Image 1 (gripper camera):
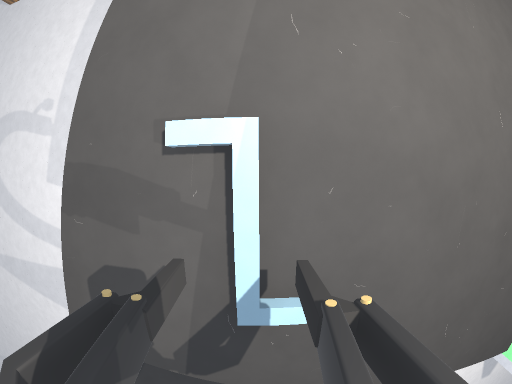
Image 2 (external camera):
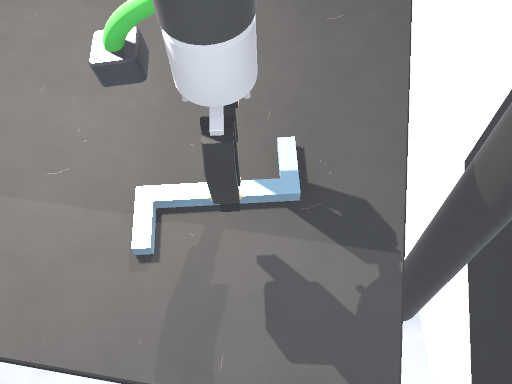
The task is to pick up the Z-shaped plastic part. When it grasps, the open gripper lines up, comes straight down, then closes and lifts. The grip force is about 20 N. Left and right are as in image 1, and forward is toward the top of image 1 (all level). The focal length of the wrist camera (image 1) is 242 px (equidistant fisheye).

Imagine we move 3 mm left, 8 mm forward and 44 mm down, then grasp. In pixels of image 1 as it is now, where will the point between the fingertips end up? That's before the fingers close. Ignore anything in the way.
[239, 238]

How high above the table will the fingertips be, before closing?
8 mm

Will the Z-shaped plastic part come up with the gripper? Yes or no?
Yes

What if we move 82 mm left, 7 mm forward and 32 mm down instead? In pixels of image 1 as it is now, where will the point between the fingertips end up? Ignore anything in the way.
[136, 241]

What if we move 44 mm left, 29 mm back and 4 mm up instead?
[172, 312]

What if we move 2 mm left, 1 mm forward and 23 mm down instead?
[239, 257]

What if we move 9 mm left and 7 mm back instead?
[224, 283]
